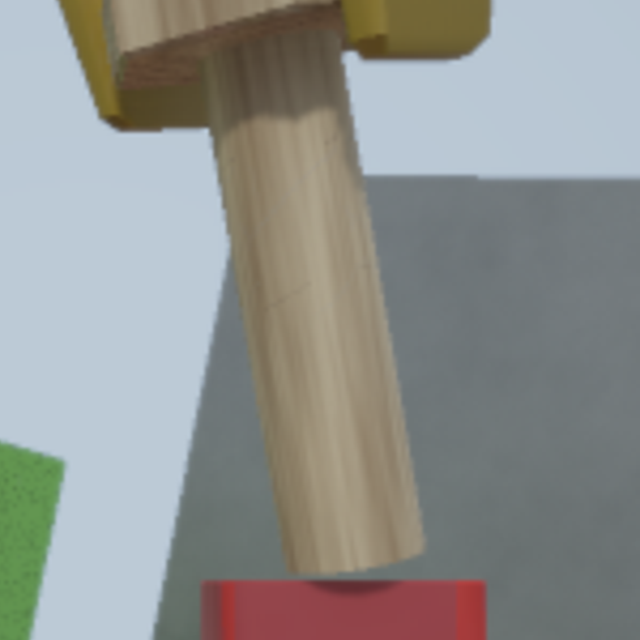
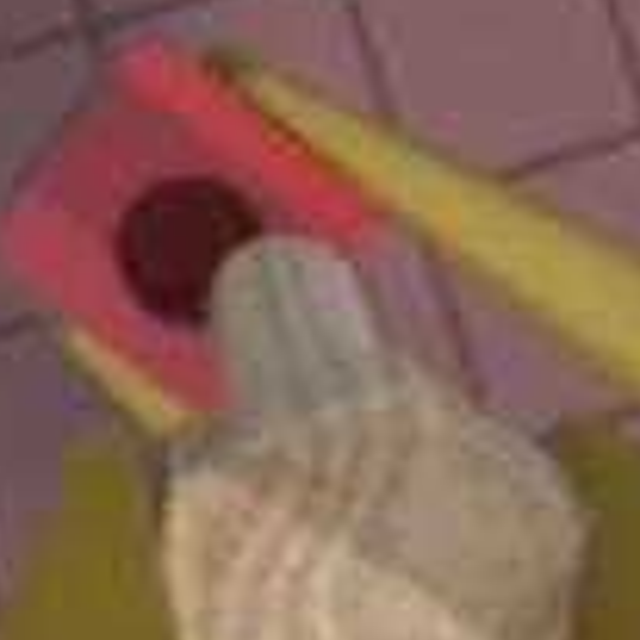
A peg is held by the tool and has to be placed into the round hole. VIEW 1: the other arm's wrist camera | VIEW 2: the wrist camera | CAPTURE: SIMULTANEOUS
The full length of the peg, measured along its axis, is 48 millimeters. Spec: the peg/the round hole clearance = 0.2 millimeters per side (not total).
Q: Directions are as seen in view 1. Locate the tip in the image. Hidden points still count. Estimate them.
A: [355, 558]
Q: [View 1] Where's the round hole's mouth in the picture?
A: [326, 579]
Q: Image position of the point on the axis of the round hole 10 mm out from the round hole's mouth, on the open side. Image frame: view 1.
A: [325, 464]
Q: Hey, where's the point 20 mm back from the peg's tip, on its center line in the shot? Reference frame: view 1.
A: [313, 315]
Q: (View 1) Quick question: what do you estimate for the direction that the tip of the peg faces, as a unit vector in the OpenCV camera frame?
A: [0.18, 0.98, 0.07]
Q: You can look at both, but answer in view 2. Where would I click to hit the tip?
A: [282, 304]
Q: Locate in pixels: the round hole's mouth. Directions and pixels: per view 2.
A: [190, 251]
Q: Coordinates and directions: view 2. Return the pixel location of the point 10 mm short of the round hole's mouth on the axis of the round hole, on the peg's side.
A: [197, 266]
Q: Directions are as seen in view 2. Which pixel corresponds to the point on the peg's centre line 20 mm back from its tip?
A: [310, 409]
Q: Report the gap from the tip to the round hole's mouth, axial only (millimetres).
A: 1.7
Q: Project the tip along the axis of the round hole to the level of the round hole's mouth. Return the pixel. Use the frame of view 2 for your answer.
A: [280, 301]
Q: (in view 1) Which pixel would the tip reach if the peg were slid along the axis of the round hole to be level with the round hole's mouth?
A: [355, 579]
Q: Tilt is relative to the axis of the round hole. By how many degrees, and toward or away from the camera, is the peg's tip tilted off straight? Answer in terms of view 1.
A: 10 degrees, away from the camera.
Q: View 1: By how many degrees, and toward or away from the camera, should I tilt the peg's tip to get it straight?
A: 10 degrees, toward the camera.
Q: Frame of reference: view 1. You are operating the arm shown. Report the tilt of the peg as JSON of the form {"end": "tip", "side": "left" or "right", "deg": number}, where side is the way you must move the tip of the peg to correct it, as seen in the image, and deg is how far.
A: {"end": "tip", "side": "left", "deg": 9}
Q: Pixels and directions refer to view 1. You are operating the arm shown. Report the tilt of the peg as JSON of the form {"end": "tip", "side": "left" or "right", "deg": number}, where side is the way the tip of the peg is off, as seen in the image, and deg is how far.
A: {"end": "tip", "side": "right", "deg": 9}
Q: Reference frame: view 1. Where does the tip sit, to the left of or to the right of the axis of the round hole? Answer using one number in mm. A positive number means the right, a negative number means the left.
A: 2.3
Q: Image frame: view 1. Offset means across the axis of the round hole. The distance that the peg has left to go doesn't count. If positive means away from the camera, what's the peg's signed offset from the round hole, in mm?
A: -7.7 mm
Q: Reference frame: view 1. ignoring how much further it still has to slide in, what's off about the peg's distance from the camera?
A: it's too close
